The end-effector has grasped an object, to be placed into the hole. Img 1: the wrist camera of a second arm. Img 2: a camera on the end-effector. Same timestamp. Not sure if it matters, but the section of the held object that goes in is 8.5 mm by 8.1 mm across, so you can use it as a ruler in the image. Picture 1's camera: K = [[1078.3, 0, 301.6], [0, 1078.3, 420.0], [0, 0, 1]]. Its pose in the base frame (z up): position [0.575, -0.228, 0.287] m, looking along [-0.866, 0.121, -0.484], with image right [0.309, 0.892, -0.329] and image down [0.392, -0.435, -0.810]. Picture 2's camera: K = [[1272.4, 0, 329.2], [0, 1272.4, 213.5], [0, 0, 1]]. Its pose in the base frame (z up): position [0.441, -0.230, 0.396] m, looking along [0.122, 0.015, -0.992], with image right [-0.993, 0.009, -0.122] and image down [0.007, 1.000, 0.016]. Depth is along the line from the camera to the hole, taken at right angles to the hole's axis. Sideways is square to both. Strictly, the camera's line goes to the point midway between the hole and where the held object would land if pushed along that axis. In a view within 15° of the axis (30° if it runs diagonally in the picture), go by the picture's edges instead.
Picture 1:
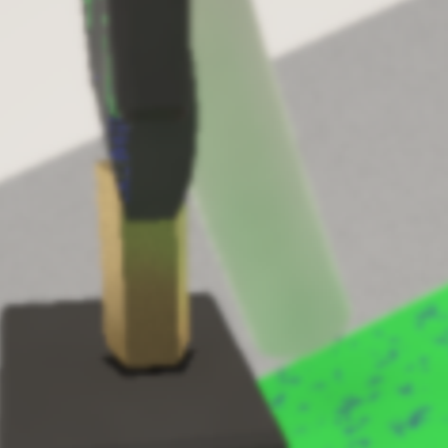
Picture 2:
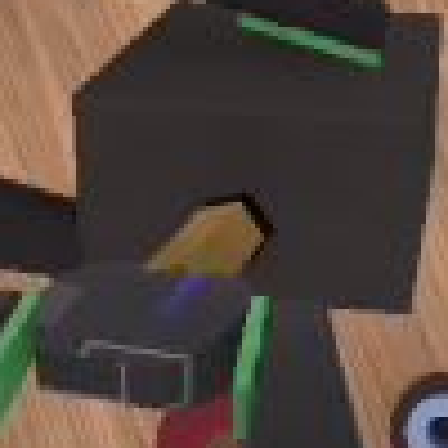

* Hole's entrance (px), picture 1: [150, 359]
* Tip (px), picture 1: [149, 348]
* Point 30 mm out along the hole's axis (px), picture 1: [134, 54]
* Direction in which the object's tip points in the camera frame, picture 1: [-0.04, 0.85, 0.53]
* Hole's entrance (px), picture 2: [235, 228]
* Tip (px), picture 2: [230, 231]
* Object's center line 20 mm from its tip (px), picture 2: [170, 301]
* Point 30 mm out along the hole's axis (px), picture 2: [175, 342]
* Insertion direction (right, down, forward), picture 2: [0.13, -0.37, 0.92]
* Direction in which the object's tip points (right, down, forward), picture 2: [0.25, -0.36, 0.90]
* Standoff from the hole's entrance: 1 mm
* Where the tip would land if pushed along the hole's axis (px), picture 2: [232, 227]
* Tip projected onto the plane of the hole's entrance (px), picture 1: [149, 360]

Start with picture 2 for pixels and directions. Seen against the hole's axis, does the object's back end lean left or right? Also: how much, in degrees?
6° left

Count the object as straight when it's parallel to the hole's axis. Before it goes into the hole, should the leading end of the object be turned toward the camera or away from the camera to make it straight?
away

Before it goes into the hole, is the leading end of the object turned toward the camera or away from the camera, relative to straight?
toward
